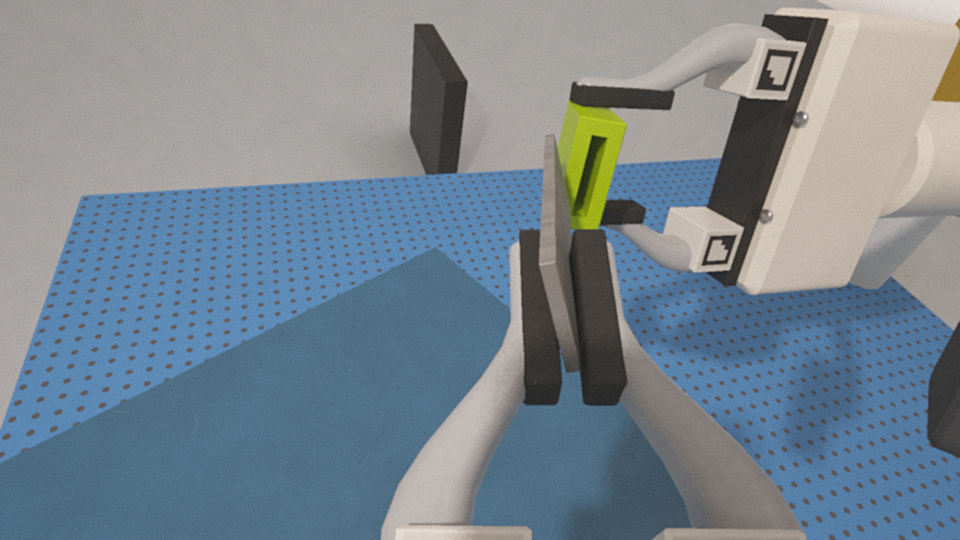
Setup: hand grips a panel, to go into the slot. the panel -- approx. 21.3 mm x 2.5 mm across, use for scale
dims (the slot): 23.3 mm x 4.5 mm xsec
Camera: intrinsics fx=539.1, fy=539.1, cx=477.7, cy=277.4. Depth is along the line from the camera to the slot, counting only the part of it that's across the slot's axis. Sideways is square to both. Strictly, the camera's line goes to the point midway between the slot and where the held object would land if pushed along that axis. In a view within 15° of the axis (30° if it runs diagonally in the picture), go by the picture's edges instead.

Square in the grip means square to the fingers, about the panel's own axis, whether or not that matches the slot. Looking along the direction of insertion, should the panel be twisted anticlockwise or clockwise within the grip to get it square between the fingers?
clockwise
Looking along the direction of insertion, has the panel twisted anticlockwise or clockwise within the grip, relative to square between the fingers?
anticlockwise
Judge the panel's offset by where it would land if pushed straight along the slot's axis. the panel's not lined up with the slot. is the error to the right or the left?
to the left
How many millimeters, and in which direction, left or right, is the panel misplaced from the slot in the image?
7.1 mm, left
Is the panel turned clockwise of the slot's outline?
No.
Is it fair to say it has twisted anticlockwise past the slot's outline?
Yes
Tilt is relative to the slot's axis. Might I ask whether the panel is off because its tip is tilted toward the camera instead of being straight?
Yes
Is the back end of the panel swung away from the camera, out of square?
Yes
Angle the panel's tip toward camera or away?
away
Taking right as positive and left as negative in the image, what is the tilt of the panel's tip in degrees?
5°
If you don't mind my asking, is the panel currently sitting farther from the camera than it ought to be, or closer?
closer
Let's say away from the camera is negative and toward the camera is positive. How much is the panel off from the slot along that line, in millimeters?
+6.1 mm
